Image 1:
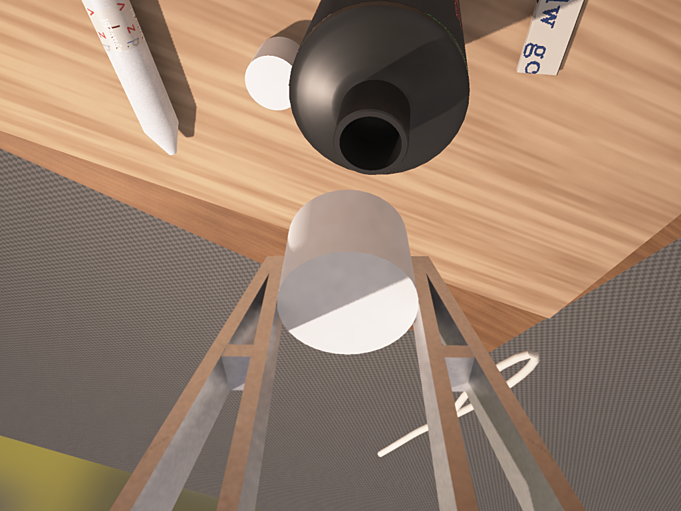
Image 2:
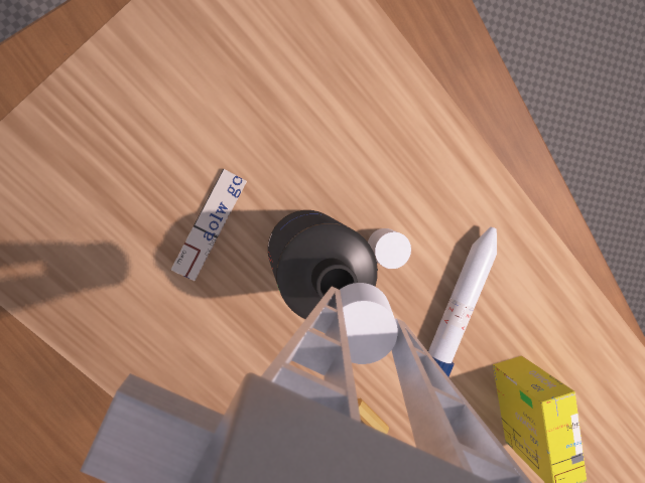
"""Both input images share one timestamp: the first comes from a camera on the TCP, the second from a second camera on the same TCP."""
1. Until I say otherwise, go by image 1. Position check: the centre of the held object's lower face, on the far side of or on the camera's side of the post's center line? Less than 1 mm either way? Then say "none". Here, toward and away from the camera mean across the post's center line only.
none
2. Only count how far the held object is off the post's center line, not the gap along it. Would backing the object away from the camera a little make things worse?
No
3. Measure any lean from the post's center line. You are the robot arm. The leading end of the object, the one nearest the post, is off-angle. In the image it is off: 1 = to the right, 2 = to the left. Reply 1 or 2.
2
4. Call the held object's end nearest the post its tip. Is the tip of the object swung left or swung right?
It's swung left.
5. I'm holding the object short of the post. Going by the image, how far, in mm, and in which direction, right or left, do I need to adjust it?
2 mm, right
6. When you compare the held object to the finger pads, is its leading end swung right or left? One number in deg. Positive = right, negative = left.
0
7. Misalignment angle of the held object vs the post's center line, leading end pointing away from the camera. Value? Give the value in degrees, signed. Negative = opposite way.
10
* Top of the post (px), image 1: (370, 144)
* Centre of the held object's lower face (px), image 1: (347, 240)
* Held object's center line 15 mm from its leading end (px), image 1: (347, 289)
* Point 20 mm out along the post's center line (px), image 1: (363, 192)
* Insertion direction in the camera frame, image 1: [0.13, -0.72, 0.68]
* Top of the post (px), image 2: (337, 285)
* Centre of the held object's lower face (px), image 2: (359, 311)
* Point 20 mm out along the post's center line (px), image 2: (346, 296)
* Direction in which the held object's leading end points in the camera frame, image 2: [0.00, -0.24, 0.97]
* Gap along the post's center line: 37 mm
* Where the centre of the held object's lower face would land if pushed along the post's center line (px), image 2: (339, 288)
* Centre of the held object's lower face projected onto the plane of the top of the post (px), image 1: (364, 141)
